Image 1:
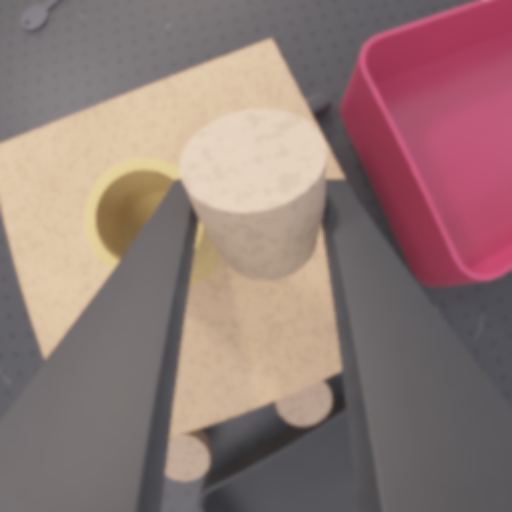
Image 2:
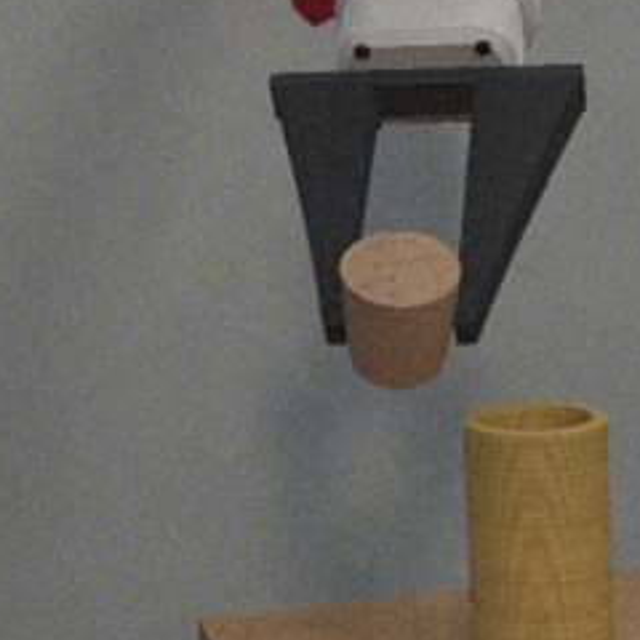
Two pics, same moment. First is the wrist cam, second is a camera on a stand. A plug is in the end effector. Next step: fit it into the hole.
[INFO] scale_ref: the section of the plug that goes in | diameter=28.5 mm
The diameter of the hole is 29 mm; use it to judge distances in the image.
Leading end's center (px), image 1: (268, 239)
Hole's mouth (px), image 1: (142, 217)
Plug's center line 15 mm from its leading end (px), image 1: (261, 201)
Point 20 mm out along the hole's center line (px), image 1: (123, 203)
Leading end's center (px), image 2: (397, 357)
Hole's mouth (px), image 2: (535, 417)
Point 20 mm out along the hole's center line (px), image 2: (532, 339)
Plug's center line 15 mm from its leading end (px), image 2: (399, 313)
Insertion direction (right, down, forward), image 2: [0.04, 0.99, 0.10]
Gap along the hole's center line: 13.9 mm
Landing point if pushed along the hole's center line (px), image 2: (399, 410)
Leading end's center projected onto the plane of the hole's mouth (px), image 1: (267, 245)

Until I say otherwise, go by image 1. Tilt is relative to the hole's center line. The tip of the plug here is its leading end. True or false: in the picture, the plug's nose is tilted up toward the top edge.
False

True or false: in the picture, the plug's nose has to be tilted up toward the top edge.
True

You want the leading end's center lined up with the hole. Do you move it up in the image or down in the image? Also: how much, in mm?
7.2 mm up

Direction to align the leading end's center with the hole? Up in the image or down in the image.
Up

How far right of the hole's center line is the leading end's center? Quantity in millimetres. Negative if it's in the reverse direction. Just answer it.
35.5

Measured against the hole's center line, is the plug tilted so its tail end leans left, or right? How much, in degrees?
7° left

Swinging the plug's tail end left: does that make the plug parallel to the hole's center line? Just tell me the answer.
No

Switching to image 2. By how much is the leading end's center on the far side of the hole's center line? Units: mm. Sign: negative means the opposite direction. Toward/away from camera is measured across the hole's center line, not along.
11.5

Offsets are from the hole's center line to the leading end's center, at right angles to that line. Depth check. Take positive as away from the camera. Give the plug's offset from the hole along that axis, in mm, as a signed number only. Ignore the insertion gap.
+11.5
